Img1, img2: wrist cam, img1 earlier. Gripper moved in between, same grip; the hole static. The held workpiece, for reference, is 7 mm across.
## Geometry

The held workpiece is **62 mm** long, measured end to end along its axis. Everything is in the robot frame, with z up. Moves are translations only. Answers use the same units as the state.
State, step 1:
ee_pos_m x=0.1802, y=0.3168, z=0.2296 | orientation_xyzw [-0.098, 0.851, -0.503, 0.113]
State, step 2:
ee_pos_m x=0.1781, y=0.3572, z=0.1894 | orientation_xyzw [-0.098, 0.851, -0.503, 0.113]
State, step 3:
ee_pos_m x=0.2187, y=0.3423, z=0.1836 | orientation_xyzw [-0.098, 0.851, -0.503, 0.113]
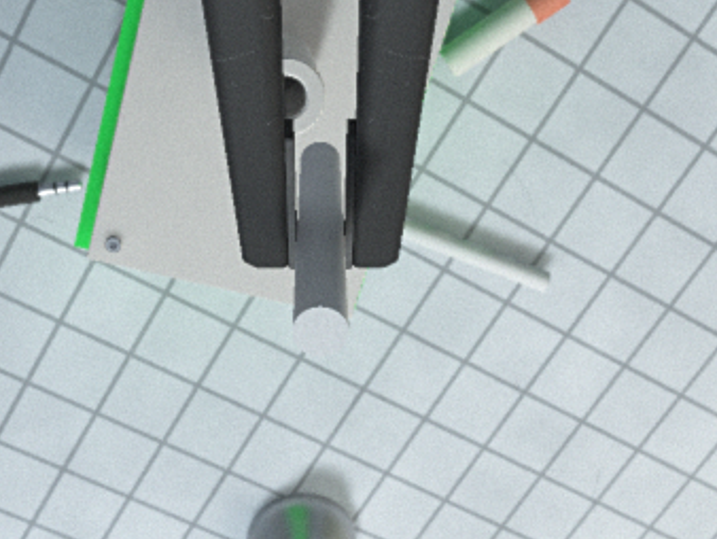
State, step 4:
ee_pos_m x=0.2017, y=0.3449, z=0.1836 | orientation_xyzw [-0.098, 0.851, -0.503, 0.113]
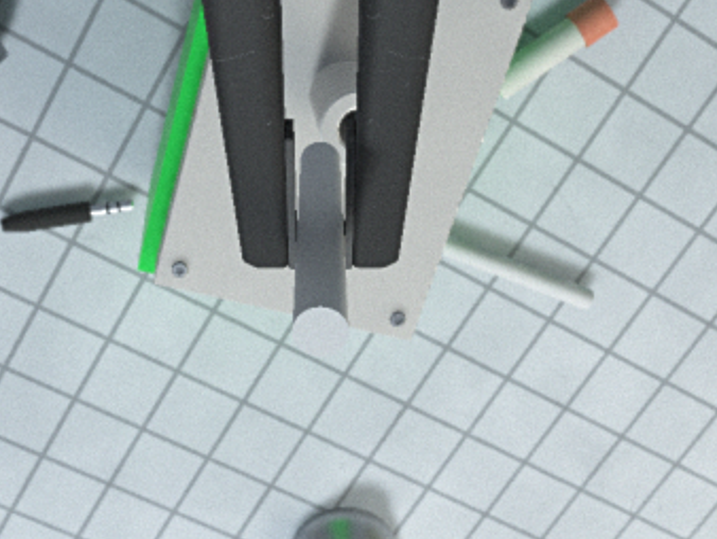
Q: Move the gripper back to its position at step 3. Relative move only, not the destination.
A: x=0.0170, y=-0.0026, z=0.0000
